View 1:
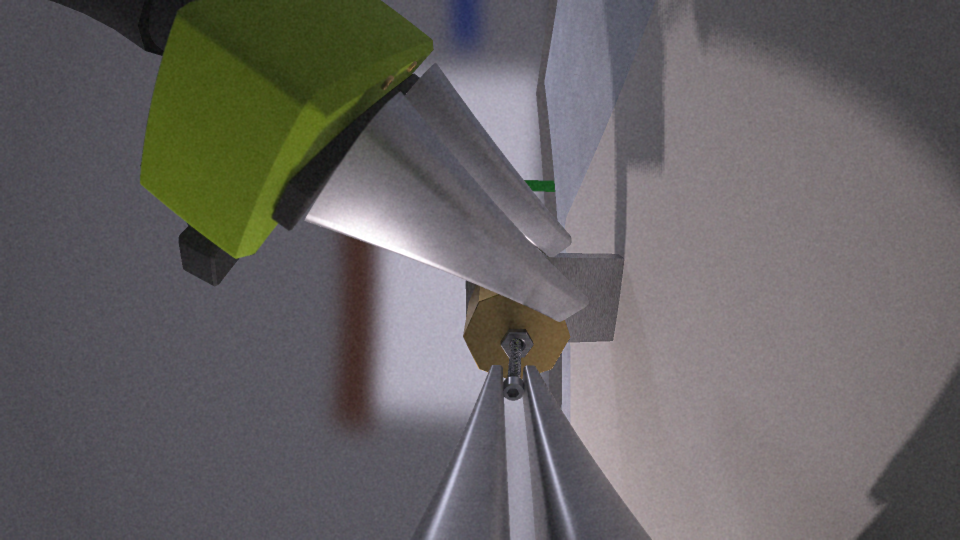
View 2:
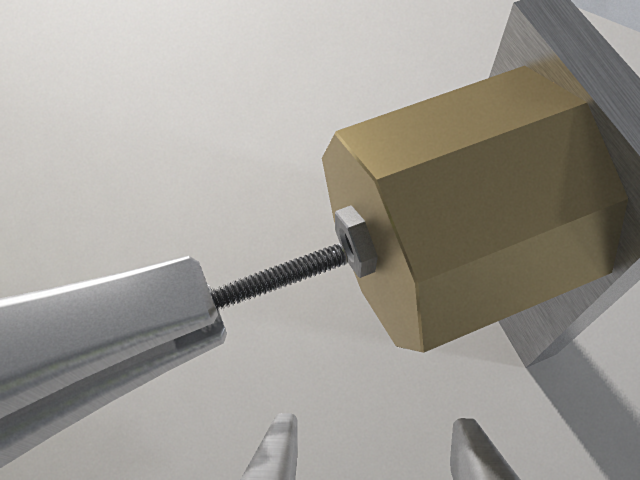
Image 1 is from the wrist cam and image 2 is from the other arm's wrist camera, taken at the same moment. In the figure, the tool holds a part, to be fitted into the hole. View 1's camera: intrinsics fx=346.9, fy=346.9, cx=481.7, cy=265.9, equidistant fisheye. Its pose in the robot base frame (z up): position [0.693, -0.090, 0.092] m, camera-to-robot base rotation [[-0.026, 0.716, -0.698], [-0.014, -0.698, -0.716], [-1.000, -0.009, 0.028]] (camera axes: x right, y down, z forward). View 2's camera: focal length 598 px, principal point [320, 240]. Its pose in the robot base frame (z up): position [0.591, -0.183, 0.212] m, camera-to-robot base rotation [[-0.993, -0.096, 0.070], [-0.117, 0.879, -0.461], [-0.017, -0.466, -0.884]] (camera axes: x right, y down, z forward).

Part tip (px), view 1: [516, 343]
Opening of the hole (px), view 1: [517, 345]
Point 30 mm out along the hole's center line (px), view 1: [521, 376]
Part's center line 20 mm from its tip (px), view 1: [514, 362]
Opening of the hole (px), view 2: [346, 245]
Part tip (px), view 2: [343, 253]
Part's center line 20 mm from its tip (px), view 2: [268, 280]
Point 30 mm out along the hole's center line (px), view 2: [233, 288]
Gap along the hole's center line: 1.9 mm
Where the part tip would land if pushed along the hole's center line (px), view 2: [350, 250]
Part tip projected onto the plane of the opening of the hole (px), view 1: [515, 341]
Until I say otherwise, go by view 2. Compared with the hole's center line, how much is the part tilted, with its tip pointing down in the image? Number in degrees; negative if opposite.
+1
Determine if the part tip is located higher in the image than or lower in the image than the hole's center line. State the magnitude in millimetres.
1.6 mm lower
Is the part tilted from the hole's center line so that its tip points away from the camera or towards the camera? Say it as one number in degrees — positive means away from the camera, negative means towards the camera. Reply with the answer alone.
+5
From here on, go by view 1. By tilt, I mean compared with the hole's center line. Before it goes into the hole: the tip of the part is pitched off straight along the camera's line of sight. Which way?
Away from the lens
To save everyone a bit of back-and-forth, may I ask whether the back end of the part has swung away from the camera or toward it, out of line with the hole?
Toward
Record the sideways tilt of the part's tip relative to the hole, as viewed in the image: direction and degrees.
Right, 5°
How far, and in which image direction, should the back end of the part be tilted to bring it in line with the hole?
5° to the right
